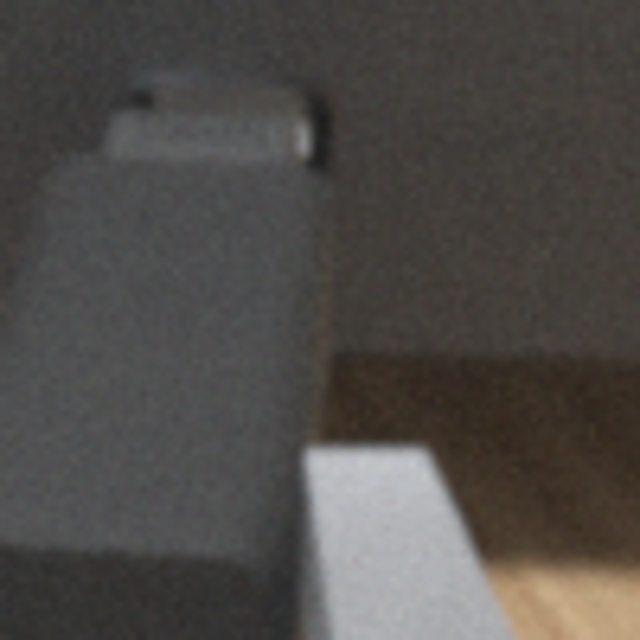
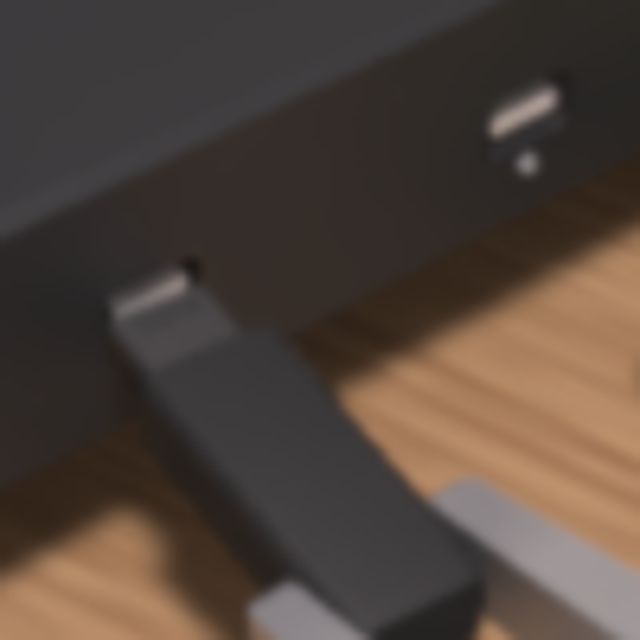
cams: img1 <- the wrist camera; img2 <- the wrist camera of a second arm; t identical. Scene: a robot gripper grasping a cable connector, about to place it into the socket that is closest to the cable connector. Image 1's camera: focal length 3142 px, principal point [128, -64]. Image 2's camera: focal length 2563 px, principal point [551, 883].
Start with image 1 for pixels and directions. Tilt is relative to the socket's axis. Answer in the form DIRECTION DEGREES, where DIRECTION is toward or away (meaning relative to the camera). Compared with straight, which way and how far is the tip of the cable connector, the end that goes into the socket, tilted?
toward 5
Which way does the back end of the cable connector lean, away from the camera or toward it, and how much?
Away from the camera, 5 degrees.
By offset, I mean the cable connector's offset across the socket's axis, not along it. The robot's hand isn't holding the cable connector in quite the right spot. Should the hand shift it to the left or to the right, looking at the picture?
It should shift it to the right.
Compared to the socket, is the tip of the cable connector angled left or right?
Right.
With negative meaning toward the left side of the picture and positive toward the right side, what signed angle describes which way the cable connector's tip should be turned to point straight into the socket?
-7°
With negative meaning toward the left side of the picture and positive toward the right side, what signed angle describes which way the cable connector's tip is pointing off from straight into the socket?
+7°
